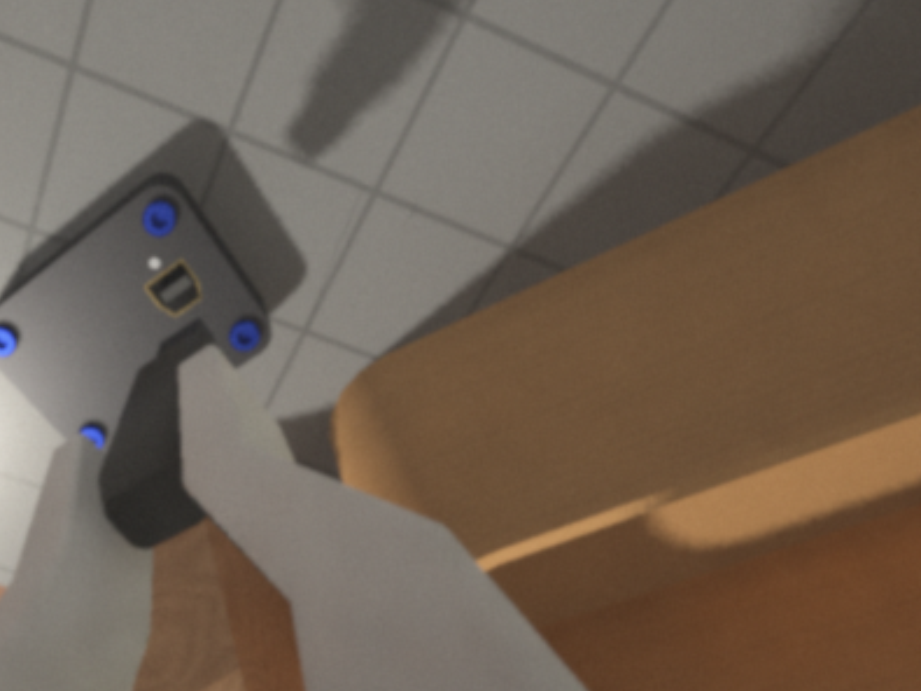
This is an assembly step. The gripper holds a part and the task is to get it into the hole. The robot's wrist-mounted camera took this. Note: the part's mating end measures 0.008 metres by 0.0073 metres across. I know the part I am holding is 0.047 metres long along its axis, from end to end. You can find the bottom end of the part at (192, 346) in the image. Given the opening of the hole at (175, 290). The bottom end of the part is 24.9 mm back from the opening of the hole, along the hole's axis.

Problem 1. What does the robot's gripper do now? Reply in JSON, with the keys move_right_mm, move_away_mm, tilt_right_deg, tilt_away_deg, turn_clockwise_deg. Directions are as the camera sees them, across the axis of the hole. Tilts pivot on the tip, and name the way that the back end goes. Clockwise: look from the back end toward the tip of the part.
{"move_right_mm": -3.5, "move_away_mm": -1.1, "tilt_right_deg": 5, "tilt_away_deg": 0, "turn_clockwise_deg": 0}
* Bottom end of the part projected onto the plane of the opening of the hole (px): (193, 296)
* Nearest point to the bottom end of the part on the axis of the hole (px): (172, 339)
